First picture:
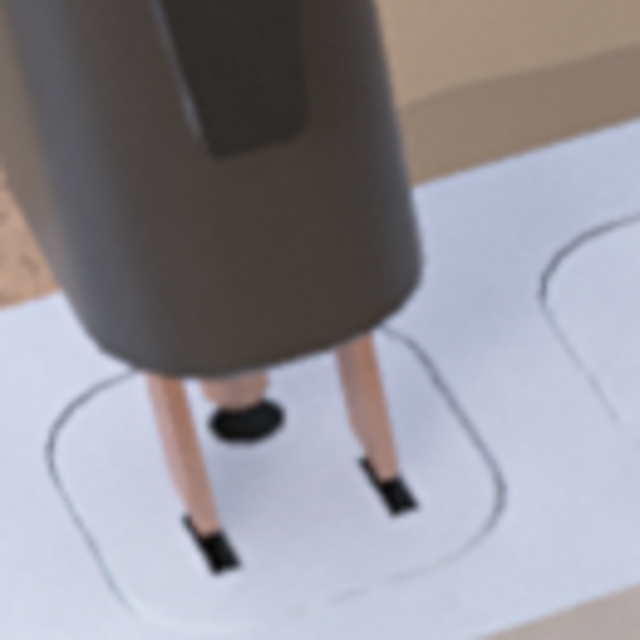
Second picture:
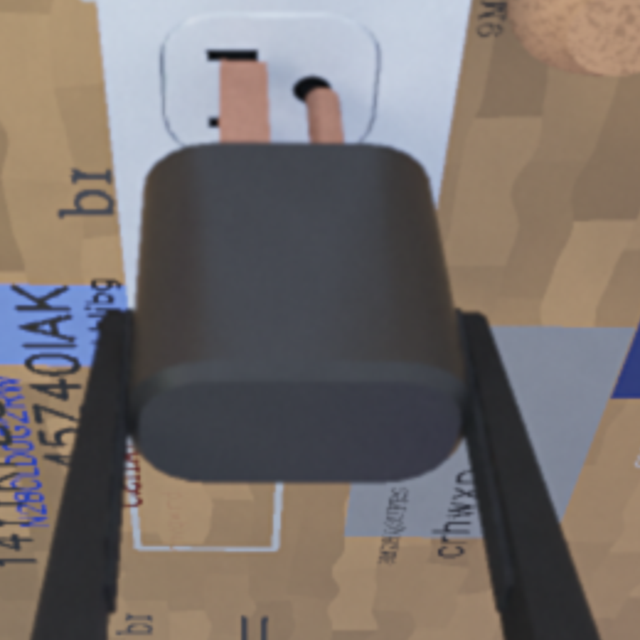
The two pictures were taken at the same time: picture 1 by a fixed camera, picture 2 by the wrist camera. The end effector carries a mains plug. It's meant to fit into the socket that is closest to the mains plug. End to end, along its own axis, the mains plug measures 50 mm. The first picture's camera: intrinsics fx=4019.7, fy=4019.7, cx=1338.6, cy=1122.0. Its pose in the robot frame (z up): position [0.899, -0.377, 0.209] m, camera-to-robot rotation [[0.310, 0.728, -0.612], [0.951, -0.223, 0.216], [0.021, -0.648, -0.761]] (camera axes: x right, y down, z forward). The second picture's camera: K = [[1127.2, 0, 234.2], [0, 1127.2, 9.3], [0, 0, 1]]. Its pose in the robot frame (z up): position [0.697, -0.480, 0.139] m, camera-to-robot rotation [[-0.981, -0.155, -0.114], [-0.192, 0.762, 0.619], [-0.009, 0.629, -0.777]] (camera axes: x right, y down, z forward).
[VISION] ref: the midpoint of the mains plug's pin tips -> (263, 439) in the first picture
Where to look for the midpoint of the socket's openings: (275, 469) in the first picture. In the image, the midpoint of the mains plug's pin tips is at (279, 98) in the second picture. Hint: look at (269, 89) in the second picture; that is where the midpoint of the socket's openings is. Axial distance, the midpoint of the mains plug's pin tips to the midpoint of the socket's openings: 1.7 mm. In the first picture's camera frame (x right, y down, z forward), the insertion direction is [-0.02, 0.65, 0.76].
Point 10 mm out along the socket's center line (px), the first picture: (248, 354)
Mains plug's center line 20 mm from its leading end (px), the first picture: (207, 198)
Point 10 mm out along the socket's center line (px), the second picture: (270, 141)
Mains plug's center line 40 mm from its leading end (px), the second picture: (294, 351)
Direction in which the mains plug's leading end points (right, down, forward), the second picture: [-0.01, -0.63, 0.78]
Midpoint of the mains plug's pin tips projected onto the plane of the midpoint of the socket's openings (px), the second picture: (279, 89)
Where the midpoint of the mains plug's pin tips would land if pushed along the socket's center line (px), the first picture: (268, 458)
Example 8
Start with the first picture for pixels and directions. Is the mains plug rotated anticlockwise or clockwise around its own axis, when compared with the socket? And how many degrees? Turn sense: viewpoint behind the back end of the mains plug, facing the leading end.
Clockwise, 1 degree
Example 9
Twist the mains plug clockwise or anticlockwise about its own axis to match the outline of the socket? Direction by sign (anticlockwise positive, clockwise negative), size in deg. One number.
+1
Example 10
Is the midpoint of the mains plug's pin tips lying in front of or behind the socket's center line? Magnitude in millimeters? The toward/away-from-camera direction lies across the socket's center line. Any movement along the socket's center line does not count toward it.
Behind, 1.3 mm
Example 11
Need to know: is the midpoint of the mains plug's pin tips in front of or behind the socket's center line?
Behind
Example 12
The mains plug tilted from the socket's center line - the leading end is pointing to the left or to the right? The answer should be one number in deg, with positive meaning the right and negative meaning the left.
0
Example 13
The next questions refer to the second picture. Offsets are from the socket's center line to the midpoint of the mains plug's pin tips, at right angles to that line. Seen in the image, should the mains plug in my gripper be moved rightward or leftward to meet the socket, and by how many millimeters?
Leftward, 1.4 mm
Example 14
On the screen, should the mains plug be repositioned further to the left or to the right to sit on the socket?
It should be repositioned further to the left.
